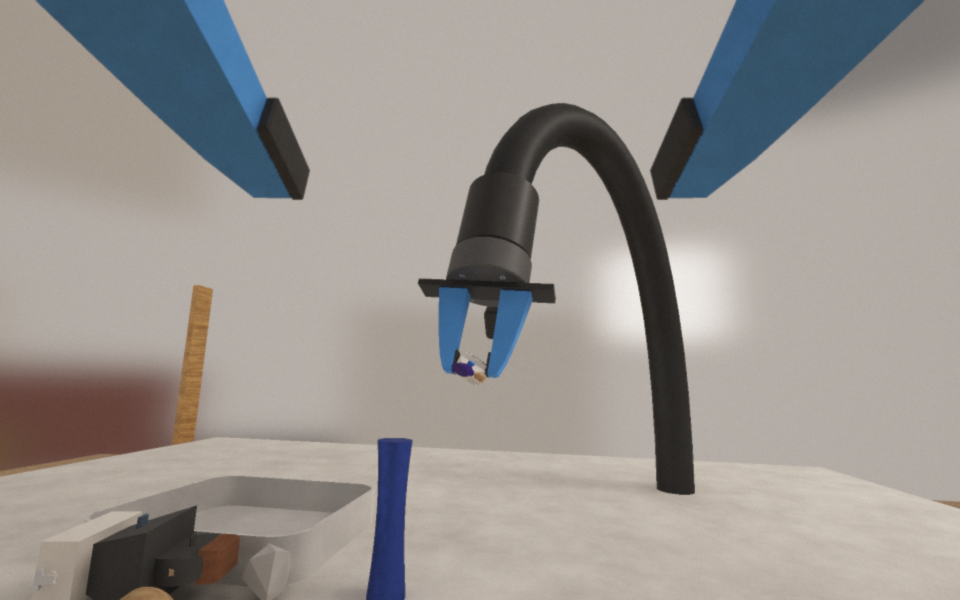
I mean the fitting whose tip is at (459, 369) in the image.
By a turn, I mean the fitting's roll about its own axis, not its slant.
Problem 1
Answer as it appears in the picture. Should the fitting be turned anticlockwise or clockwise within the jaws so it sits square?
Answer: Anticlockwise
